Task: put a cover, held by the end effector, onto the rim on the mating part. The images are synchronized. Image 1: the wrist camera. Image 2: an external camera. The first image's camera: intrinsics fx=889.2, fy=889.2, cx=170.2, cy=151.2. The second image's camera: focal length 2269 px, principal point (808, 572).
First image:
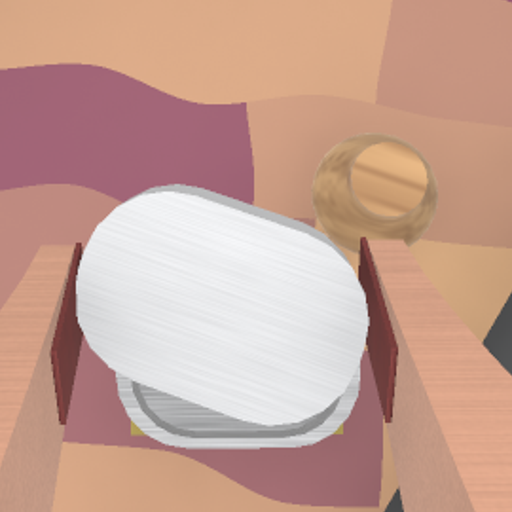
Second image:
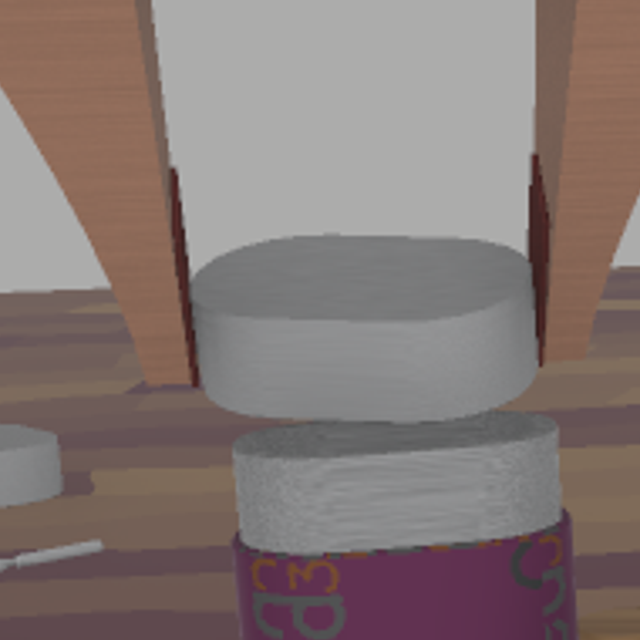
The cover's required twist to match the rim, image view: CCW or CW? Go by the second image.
CCW

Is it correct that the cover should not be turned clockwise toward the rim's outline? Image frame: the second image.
Yes

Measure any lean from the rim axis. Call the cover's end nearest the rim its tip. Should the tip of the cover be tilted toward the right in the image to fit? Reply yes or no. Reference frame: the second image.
no

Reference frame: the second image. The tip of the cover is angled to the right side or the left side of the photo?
It is angled to the right side.

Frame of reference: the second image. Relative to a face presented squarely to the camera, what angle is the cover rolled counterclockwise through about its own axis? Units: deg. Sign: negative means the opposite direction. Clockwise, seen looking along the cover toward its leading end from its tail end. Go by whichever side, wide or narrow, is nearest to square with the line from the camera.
-19

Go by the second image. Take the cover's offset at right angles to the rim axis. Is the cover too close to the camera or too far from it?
Too far

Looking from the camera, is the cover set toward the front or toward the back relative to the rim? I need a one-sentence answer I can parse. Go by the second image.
It is set toward the back.

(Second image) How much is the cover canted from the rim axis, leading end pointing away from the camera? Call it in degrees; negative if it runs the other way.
14

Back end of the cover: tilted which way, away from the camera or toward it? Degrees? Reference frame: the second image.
Toward the camera, 14°

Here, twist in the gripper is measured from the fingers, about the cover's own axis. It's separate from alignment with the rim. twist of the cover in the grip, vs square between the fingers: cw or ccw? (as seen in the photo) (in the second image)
cw

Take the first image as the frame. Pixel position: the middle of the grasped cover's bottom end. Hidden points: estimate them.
(223, 290)

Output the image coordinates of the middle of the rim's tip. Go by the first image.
(236, 364)

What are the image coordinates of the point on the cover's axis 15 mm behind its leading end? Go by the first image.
(219, 307)

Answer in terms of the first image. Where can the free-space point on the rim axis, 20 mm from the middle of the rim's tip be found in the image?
(238, 367)

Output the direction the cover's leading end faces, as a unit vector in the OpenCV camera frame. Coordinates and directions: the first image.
[0.10, -0.04, 0.99]

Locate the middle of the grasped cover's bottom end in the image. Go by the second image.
(372, 374)

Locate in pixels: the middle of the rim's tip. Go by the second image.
(396, 433)

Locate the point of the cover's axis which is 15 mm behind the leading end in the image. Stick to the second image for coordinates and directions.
(361, 283)

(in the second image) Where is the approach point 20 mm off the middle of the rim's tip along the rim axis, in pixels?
(385, 299)

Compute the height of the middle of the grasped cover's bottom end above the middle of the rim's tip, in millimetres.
6.8 mm

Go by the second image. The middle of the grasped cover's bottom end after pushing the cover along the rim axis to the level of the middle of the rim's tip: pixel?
(376, 418)

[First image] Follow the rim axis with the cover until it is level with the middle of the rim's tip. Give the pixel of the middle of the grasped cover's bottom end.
(223, 291)

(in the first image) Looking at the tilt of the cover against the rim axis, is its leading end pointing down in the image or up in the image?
up

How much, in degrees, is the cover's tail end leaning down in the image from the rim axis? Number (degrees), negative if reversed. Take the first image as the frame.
14
